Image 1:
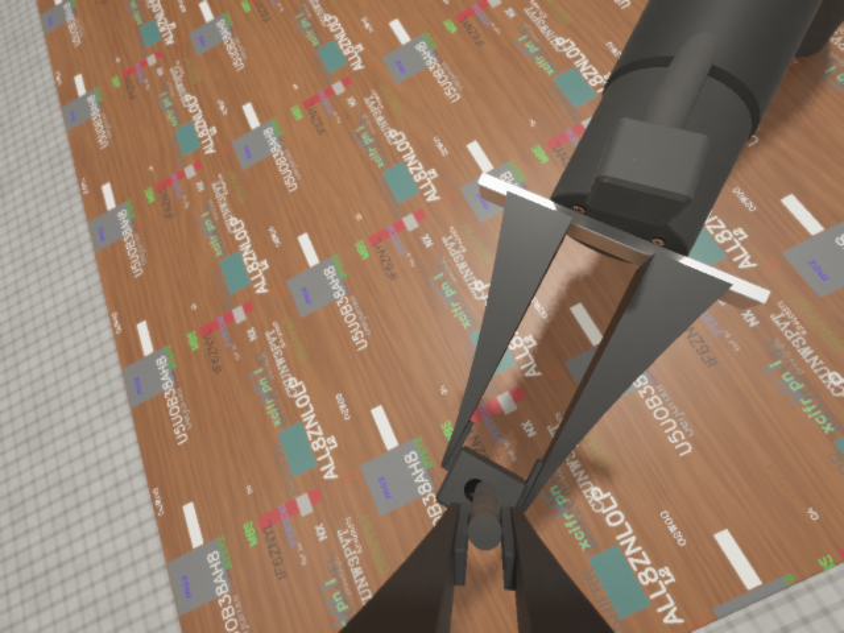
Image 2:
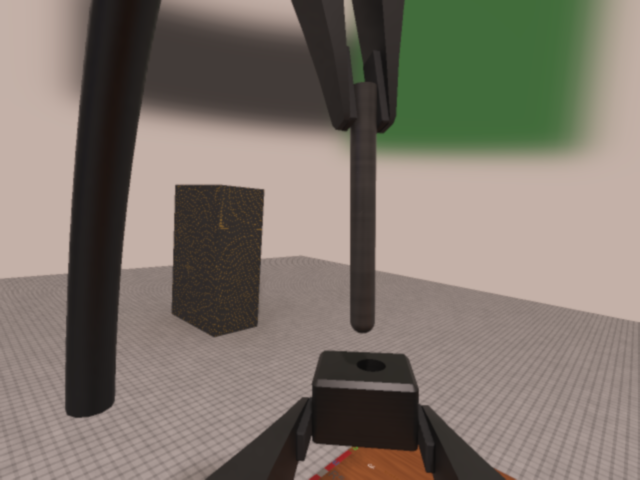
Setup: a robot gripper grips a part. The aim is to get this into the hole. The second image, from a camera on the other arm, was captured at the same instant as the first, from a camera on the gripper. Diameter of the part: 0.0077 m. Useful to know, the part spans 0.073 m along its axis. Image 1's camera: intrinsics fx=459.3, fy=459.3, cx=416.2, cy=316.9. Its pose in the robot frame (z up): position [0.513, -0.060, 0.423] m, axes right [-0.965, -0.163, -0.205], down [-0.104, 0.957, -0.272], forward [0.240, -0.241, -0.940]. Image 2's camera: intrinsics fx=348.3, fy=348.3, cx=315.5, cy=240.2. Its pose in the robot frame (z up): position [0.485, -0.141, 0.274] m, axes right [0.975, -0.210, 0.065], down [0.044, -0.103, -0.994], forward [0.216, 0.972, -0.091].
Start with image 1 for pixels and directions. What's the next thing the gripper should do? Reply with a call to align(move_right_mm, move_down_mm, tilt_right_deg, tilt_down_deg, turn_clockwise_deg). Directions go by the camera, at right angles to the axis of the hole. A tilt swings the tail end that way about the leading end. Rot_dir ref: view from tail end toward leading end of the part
align(-3.9, 1.3, 0, 0, 0)
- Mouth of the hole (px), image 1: (475, 490)
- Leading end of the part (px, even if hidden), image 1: (485, 490)
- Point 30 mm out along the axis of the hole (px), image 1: (473, 501)
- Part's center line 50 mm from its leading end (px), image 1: (484, 513)
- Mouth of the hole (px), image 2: (371, 365)
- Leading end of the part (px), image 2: (362, 332)
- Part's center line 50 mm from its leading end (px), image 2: (363, 168)
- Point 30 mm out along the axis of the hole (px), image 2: (371, 271)
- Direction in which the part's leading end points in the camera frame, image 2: [0.01, 1.00, 0.08]
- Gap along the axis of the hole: 0.0115 m
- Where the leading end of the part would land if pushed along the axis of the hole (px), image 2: (362, 368)
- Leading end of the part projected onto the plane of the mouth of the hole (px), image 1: (485, 487)
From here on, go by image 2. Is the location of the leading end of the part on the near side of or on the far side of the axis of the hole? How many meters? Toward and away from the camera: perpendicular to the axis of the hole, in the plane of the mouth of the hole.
Near side, 0.0030 m
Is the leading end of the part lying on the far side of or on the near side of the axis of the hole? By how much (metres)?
Near side, 0.0030 m
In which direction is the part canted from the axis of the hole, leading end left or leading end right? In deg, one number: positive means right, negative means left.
0
